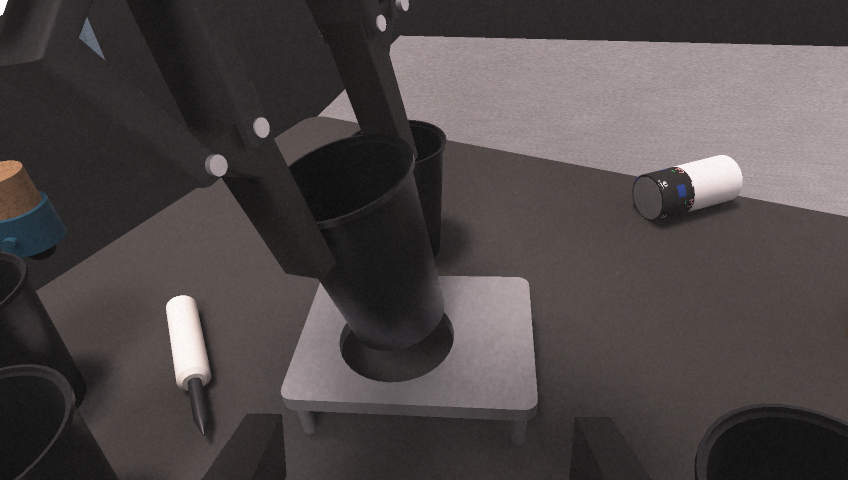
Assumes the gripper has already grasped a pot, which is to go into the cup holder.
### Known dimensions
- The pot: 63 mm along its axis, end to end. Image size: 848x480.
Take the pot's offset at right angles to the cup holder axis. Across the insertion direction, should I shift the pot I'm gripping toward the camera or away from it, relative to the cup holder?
I should shift it toward the camera.

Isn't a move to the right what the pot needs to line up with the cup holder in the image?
No

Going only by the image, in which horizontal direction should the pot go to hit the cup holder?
Leftward

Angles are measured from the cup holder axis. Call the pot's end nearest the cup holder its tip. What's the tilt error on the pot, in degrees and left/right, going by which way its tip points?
12° right

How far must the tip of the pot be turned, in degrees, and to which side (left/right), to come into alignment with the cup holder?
12 degrees, left
